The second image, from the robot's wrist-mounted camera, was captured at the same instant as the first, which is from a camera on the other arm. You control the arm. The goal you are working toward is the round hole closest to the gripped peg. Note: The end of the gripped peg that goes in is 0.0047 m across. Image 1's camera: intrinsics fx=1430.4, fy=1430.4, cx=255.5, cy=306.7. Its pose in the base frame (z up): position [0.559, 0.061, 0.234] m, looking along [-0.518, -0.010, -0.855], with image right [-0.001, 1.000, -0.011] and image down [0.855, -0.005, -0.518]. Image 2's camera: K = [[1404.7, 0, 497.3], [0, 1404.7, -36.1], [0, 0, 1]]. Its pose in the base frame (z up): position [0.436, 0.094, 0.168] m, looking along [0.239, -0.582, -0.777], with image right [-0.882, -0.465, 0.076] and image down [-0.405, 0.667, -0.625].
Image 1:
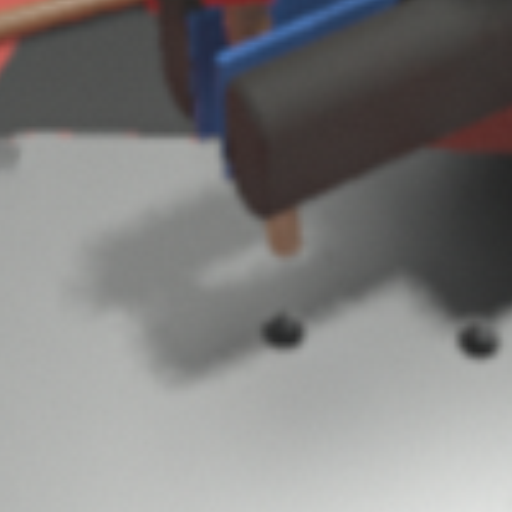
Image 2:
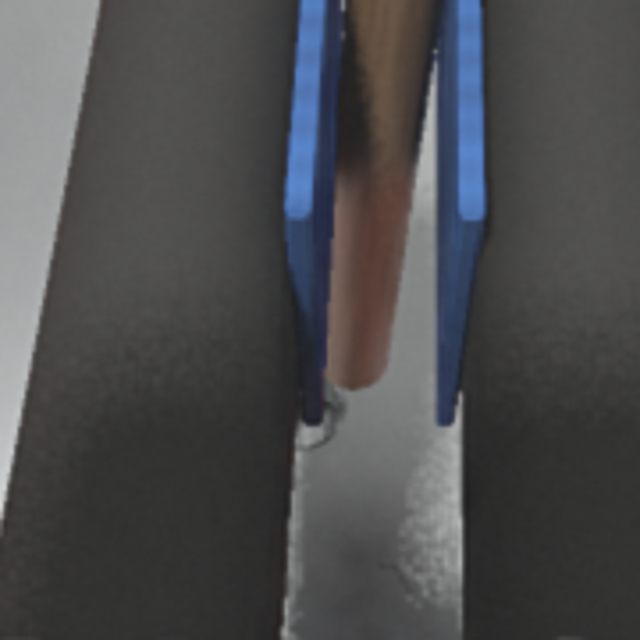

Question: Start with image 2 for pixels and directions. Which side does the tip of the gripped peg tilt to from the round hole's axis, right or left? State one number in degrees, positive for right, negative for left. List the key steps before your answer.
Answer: Tip at (352, 360)
30 mm back along its center line: (386, 69)
If it were straight, that would be at (350, 110)
The difference has a component of 39.1 px right
At about 20.34 px/mm, that's 39.1 / 20.34 = 1.9 mm
Its upper end leans asin(1.9 / 30) = 4° that way, so its tip points left
Final answer: -4

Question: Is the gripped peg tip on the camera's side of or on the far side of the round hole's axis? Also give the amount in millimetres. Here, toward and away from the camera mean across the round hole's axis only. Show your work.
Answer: Image 2: tip at (352, 360), round hole at (303, 407)
Image 1: tip at (286, 244), round hole at (283, 331)
Let g be the gap along the axis, d the offset away from image 2's camera, and s the offset to the right in image 2
s ≈ 3.6 mm
In image 2 it looks 2.5 mm out along the axis: 0.37 g + 0.93 d - 0.04 s = 2.5
In image 1 it looks 11.2 mm out along the axis: 0.5 g - 0.5 d + 0.7 s = 11.2
Solving: g = 14.5 mm, d = -2.9 mm
Final answer: camera's side, 2.9 mm

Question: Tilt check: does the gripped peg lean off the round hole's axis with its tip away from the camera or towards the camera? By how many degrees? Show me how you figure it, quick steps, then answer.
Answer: If it were straight, the gripped peg would be seen about 23° from end-on
It's seen about 28° from end-on
Its upper end leans 28 - 23 = 5° away from the camera, so its tip points towards the camera
Final answer: towards, 5°

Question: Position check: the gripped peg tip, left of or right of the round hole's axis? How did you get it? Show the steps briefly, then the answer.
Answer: Tip at (352, 360), round hole at (303, 407)
Gap along the axis ≈ 14.5 mm
Pushed straight in, it lands at (353, 440)
Its miss has a component of 48.8 px right
Scale that way ≈ 13.7 px/mm
Offset = 48.8 / 13.7 = 3.6 mm
Final answer: right
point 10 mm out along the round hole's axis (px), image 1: (283, 292)
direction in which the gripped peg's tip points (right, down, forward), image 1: [0.11, 0.52, 0.85]
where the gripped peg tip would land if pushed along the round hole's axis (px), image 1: (285, 302)
